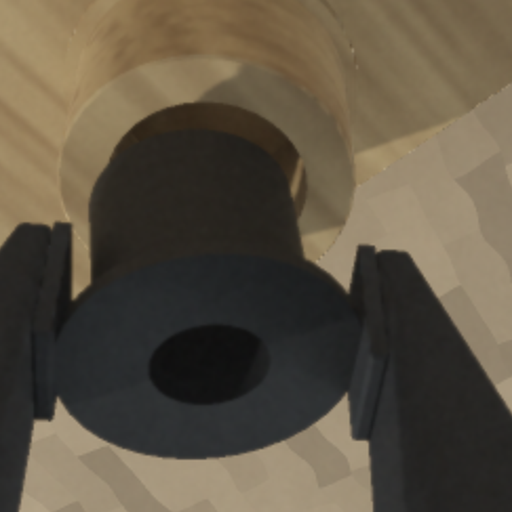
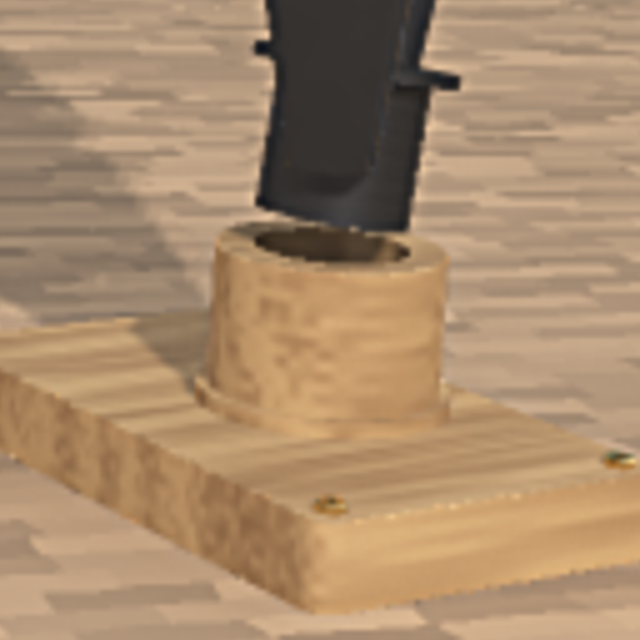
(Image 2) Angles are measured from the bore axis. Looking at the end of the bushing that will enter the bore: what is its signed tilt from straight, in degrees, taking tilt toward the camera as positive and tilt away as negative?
6.3°
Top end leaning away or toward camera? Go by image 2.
away
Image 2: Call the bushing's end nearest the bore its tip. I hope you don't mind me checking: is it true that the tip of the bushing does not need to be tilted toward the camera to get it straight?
Yes
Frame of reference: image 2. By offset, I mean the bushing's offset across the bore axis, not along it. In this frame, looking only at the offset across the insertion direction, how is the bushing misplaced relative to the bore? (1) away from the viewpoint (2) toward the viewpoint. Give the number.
2
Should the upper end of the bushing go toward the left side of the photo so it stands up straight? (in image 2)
Yes
